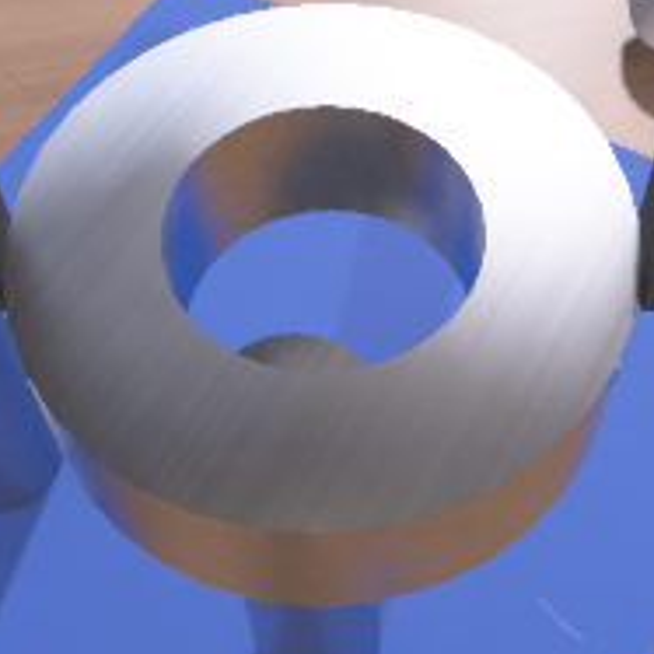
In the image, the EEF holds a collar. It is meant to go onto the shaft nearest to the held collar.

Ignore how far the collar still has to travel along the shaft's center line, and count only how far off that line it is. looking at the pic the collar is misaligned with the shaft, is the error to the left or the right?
to the right
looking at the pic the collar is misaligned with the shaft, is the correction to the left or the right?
to the left
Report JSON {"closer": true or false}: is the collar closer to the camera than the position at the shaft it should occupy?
{"closer": false}
